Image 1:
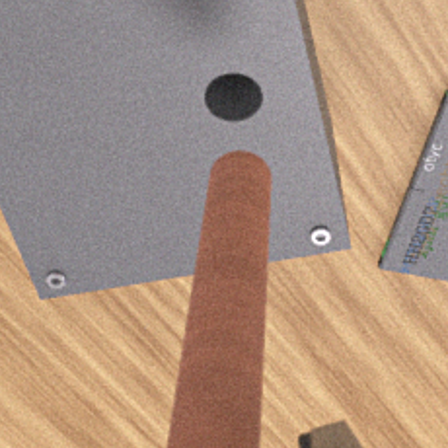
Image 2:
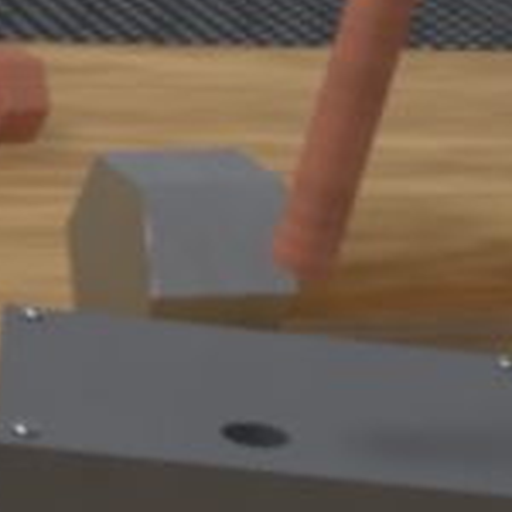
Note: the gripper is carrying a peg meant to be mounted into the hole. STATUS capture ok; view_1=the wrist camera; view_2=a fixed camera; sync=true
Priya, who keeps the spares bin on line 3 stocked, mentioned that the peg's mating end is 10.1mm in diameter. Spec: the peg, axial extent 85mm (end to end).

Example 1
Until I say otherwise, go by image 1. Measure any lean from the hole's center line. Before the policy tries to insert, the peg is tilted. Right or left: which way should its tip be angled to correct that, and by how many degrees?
Left, 3 degrees
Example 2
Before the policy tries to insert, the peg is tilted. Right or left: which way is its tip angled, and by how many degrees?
Right, 3 degrees
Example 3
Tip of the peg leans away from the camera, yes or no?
Yes
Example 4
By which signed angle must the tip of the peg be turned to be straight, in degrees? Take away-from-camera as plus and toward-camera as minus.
-9°
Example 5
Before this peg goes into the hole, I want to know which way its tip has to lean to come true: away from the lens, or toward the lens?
Toward the lens
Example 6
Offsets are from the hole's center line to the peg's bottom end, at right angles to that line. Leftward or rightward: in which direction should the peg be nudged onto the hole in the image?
Leftward
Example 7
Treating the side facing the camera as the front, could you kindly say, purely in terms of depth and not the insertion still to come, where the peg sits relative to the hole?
In front of it
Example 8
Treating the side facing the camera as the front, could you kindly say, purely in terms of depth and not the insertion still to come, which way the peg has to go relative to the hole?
Toward the back
